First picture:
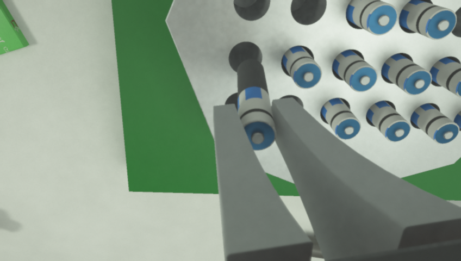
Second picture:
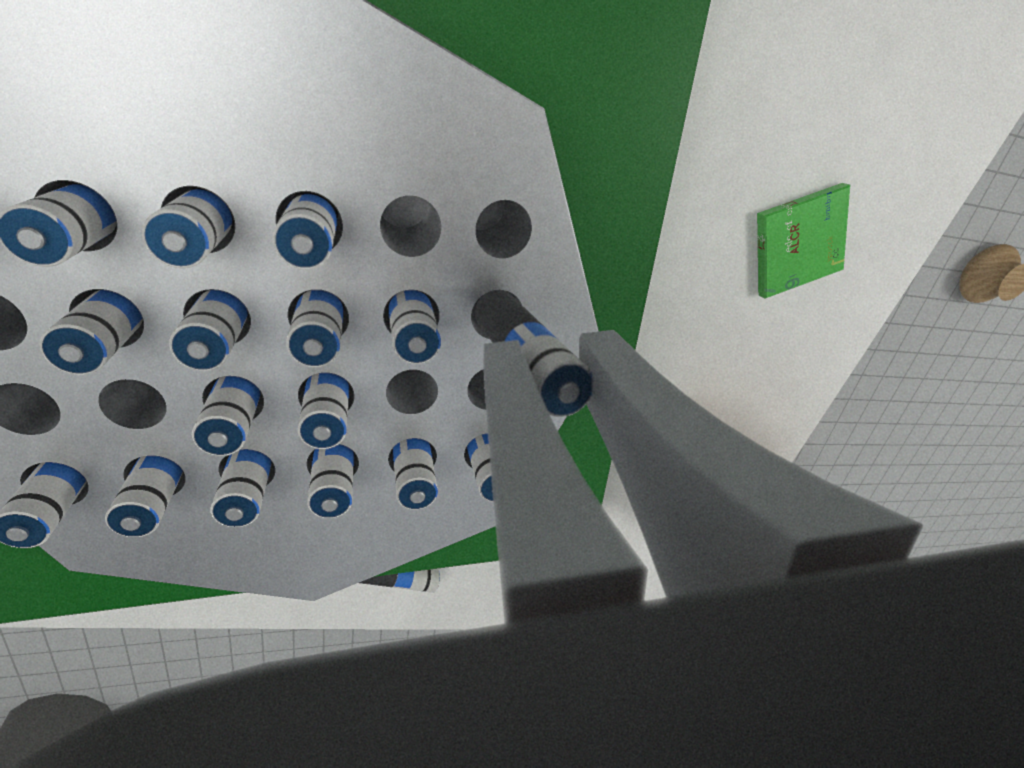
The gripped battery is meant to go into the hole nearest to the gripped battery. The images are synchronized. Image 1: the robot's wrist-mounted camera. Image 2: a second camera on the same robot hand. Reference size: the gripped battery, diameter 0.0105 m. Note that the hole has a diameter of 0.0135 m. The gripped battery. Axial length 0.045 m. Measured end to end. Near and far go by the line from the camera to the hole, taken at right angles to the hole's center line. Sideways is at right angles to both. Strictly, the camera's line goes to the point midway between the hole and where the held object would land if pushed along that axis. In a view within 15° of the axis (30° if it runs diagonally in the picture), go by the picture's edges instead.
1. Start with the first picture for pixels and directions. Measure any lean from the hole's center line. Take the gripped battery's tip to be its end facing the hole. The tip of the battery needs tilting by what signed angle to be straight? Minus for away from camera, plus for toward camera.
-2°
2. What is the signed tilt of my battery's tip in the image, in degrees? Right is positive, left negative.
5°
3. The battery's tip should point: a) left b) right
a
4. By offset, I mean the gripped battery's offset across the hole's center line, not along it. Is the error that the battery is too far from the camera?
Yes
